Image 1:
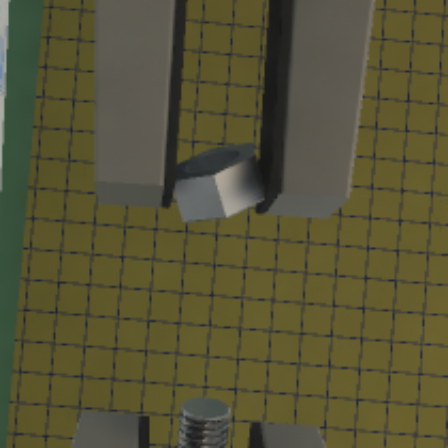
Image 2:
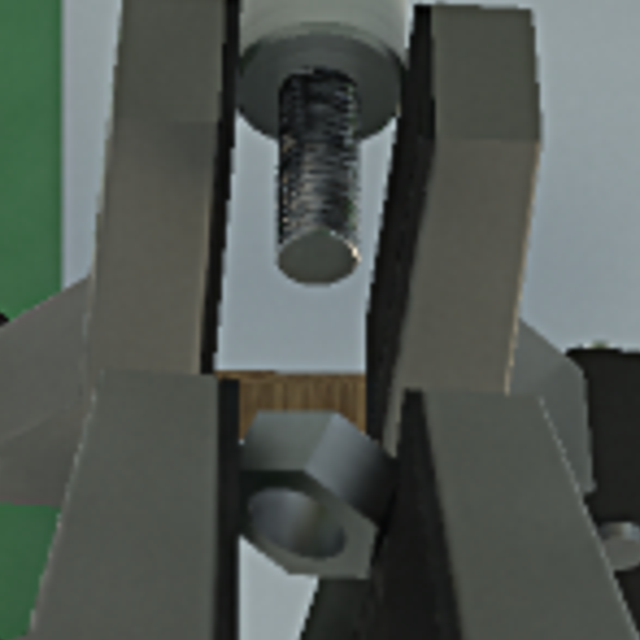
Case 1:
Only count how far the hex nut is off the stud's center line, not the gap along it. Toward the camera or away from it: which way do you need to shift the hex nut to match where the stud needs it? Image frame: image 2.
Away
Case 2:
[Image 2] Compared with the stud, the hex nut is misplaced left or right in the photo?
Right
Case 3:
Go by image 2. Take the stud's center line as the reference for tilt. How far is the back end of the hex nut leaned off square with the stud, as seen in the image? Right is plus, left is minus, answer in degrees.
-21.2°
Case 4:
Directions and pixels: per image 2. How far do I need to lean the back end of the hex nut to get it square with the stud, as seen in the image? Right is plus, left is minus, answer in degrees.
21.2°
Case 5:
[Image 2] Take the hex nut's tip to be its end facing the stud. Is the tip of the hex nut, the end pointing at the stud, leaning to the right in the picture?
Yes
